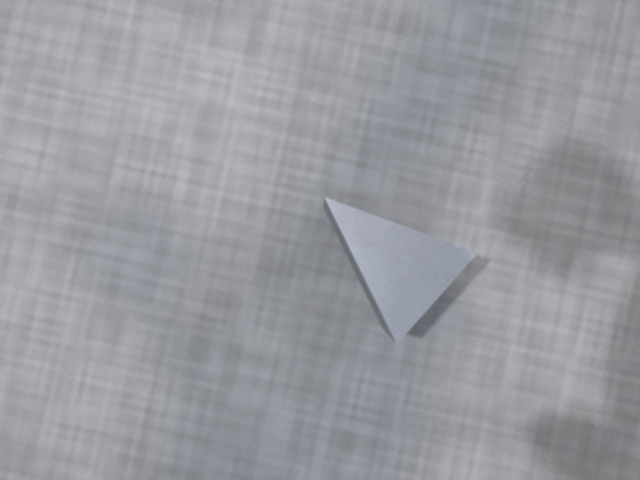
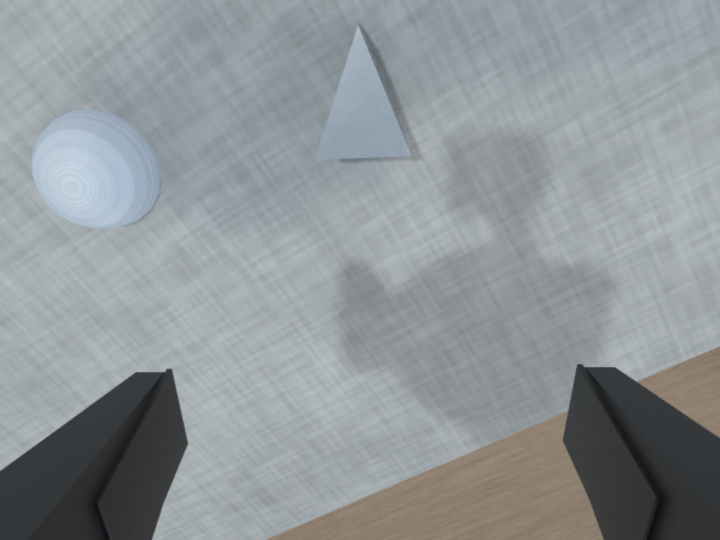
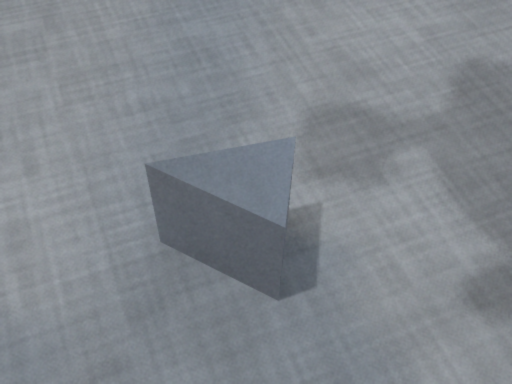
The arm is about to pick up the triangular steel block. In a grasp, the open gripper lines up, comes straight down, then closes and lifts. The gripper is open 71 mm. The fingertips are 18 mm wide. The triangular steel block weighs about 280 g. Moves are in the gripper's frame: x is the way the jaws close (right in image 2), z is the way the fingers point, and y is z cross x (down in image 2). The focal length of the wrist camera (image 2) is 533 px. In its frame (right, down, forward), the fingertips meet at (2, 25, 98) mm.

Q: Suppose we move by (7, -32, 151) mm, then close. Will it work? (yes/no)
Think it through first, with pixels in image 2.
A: Open fingertips: (300, 99) and (473, 95)
Their height above the table: 16 mm
Way in: clear.
The fingers overlap it by 28 mm from their tips.
Width at the pads: 31 mm
Once gripped, the pads press on it about 20° from head-on.
Weight: about 280 g
Center of mass: (362, 107), 2 mm horizontally from the middle of where it's gripped
The pads can hold that.
Answer: yes

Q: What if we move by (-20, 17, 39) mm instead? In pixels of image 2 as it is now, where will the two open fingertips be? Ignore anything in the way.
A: (162, 359) and (430, 355)

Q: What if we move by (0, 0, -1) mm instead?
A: (178, 412) and (571, 408)

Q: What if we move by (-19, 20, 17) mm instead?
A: (137, 427) and (447, 424)

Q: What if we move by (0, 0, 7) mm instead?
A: (192, 382) and (556, 378)
